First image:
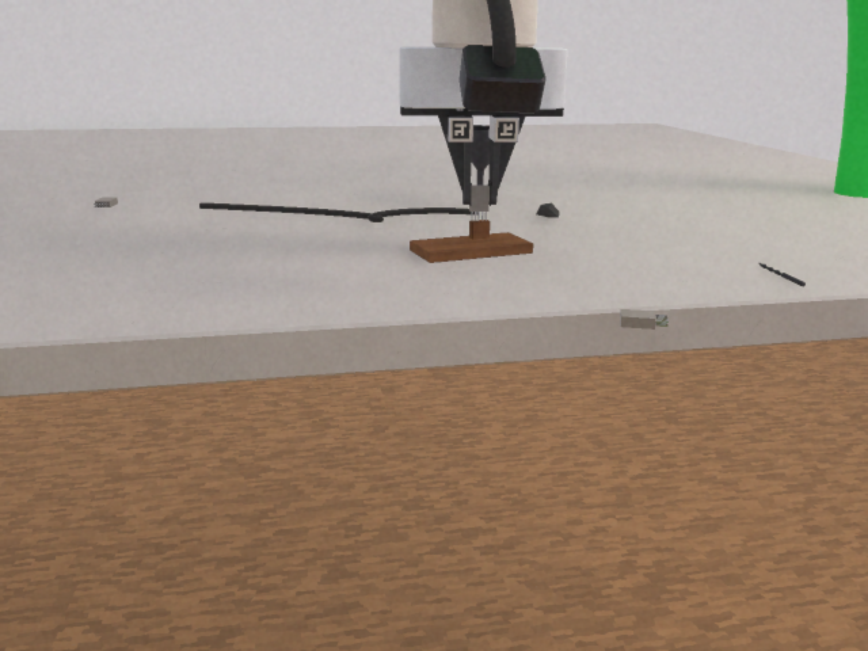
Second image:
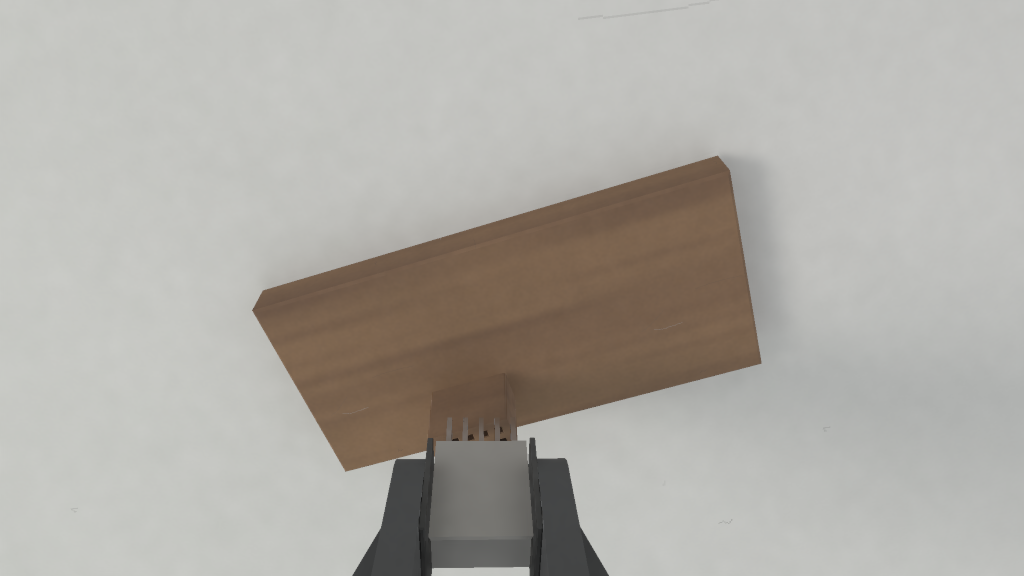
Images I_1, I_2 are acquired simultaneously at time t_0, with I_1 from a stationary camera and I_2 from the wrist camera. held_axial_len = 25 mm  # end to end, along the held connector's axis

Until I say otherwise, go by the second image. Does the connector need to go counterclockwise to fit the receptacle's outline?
Yes
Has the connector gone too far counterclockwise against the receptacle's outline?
No
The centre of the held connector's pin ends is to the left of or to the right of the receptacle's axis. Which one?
right
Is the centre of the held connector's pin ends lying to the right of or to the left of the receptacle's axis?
right
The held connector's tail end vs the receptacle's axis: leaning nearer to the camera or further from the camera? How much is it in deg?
further, 1°
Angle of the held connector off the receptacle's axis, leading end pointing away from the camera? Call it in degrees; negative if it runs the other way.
-1
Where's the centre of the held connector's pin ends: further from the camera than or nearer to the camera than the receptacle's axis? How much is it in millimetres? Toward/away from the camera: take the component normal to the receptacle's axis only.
nearer, 5 mm
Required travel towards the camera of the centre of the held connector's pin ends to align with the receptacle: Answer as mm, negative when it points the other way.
-5
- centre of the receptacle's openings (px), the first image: (479, 220)
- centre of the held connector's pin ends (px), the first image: (478, 220)
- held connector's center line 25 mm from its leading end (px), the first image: (479, 186)
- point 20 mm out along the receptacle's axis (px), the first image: (480, 194)
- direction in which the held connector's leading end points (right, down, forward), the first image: [-0.01, 0.95, 0.31]
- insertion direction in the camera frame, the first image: [-0.01, 0.95, 0.33]
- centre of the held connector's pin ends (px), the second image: (481, 425)
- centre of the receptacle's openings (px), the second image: (472, 443)
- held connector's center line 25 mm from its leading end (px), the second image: (481, 551)
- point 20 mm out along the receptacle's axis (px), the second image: (470, 538)
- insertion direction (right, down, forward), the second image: [-0.03, -0.50, 0.87]
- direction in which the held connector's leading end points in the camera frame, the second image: [-0.04, -0.51, 0.86]
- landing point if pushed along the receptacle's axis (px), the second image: (481, 418)
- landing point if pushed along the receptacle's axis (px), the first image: (478, 222)
